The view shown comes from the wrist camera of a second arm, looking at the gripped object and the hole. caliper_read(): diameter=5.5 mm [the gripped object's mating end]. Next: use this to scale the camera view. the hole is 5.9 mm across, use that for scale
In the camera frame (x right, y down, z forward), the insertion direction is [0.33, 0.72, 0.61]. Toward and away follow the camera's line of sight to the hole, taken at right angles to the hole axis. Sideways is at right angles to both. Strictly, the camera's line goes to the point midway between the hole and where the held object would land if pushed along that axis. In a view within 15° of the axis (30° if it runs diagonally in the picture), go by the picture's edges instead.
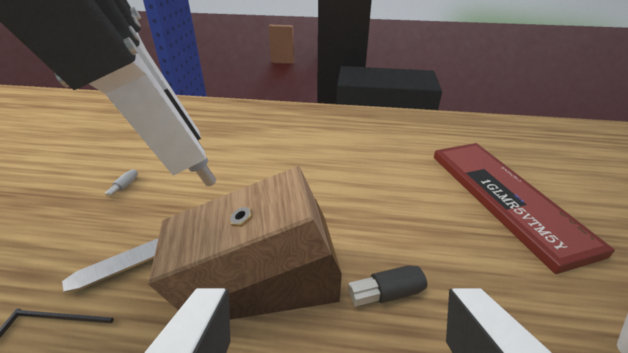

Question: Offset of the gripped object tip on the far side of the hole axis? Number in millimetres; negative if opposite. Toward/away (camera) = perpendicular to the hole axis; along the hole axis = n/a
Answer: -3.9
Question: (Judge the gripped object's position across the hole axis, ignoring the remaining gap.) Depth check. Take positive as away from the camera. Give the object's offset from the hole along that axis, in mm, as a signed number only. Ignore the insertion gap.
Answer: -3.9
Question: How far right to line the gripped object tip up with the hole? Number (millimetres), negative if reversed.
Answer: 2.3
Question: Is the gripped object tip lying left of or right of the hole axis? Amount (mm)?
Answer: Left, 2.3 mm
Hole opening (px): (240, 215)
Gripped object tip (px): (211, 183)
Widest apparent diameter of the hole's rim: 12 px
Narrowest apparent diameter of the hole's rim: 7 px
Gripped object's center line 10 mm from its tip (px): (200, 166)
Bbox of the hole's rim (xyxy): [234, 210, 245, 219]
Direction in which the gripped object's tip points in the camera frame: [0.34, 0.74, 0.58]
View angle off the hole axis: 53 deg
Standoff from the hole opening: 26.8 mm
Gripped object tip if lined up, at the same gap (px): (213, 177)
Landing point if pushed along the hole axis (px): (239, 221)
